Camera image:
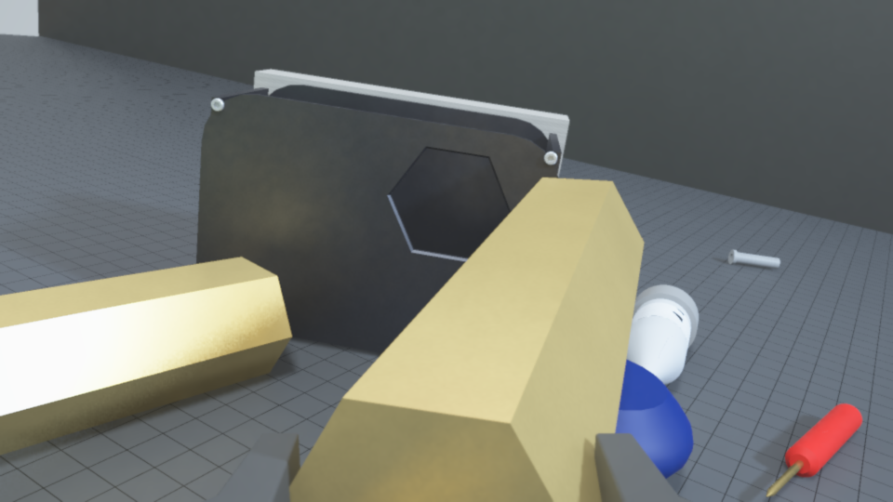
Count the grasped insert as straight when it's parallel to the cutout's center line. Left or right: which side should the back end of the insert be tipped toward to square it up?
Right

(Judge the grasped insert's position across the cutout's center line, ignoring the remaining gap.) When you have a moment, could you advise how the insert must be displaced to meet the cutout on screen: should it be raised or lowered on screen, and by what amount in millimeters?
Raised, 1.9 mm

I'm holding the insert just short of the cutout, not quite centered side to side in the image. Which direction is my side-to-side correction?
Leftward.

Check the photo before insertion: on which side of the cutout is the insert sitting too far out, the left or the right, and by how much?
The right, 41.3 mm

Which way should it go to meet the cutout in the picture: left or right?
Left

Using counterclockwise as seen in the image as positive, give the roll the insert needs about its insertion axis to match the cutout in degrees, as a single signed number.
-8

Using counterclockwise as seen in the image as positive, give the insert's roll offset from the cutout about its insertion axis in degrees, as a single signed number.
8

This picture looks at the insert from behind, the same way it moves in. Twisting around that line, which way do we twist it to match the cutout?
Clockwise.
